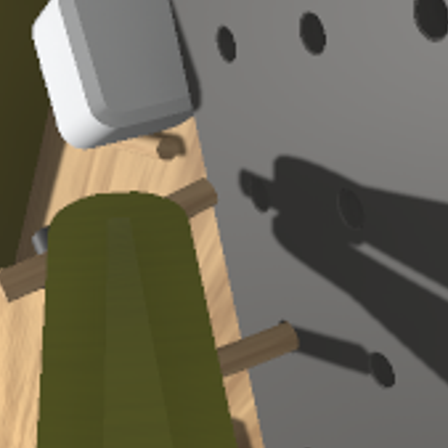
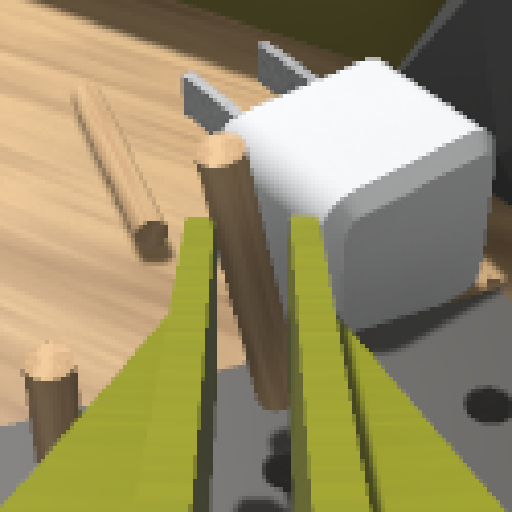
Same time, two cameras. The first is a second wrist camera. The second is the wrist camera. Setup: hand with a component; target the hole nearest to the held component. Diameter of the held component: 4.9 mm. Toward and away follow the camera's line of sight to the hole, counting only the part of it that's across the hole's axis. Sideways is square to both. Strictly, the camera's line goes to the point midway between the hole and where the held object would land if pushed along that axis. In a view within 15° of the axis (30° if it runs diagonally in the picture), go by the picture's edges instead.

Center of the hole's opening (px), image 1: [258, 195]
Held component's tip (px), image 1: [209, 191]
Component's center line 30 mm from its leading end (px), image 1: [33, 274]
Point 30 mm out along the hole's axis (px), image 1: [70, 251]
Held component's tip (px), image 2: [278, 393]
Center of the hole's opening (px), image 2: [289, 470]
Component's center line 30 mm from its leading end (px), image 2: [229, 191]
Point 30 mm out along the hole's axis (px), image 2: [295, 259]
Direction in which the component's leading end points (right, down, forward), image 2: [0.18, 0.83, 0.53]
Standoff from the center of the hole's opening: 0.5 cm
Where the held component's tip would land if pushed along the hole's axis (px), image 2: [277, 422]
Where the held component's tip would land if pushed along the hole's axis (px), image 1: [235, 182]
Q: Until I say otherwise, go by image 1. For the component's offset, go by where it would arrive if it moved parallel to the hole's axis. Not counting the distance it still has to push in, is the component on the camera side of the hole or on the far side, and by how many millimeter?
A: On the far side, 6 mm.
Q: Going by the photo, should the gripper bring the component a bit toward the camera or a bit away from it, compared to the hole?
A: A bit toward the camera, 6 mm.
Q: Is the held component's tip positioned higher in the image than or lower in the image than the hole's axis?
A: Higher
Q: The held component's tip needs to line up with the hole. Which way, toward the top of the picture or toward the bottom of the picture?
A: Down
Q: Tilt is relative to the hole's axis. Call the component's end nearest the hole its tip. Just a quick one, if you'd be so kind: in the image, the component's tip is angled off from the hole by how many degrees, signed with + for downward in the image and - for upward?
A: -10.0°
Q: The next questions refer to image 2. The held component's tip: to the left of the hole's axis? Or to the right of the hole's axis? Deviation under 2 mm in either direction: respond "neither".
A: neither
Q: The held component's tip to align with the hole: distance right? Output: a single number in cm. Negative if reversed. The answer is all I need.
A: 0.1
